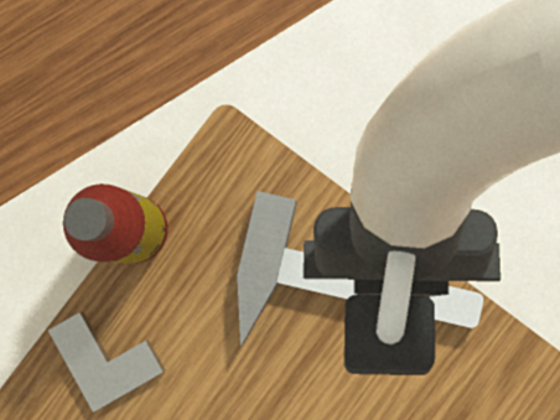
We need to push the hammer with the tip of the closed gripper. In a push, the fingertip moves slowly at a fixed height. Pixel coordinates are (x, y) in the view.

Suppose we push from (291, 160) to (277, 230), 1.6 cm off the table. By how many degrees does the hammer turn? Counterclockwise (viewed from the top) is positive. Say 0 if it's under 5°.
0
